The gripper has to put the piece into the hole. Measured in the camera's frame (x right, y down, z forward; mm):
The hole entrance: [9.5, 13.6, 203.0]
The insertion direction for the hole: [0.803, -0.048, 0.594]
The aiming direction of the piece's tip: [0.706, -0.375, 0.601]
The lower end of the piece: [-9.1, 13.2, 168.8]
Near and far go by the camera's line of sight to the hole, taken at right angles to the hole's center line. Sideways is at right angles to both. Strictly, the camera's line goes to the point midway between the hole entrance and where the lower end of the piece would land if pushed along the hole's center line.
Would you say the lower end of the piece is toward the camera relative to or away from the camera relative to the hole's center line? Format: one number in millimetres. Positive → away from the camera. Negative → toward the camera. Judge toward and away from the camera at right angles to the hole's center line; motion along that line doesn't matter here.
-16.5
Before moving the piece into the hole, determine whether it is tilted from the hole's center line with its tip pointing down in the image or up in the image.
Up
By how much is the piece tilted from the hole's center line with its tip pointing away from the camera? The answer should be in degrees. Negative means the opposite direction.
1
